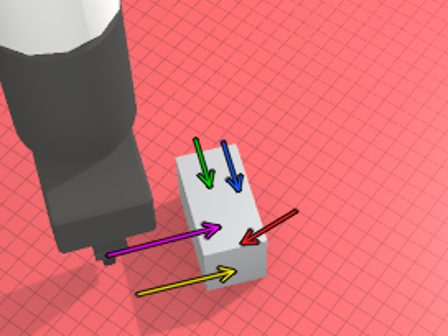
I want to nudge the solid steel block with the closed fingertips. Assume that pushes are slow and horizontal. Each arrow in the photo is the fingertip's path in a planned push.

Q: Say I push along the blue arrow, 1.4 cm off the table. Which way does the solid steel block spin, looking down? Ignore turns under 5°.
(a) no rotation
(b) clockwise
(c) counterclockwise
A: b
